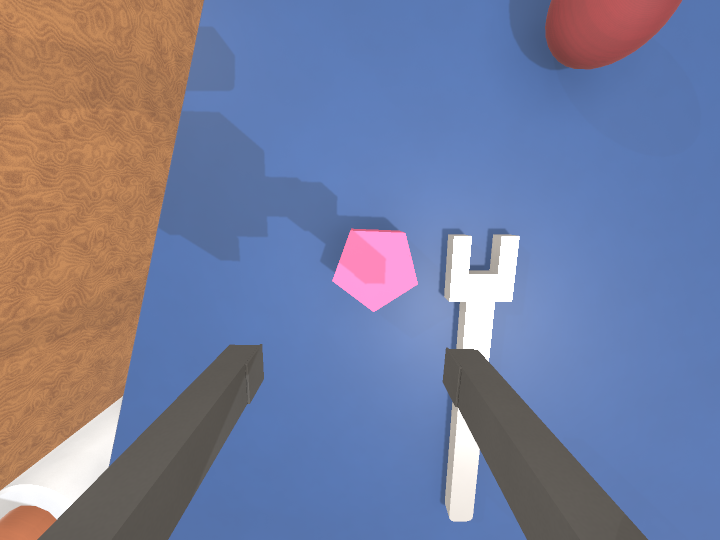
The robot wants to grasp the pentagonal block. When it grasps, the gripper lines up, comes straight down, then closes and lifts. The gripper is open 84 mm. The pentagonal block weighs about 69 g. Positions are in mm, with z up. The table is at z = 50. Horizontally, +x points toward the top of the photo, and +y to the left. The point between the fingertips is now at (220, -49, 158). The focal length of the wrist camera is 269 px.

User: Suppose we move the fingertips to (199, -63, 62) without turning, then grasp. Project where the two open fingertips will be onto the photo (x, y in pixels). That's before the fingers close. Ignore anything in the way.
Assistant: (321, 323) and (422, 325)

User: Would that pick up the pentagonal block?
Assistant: No
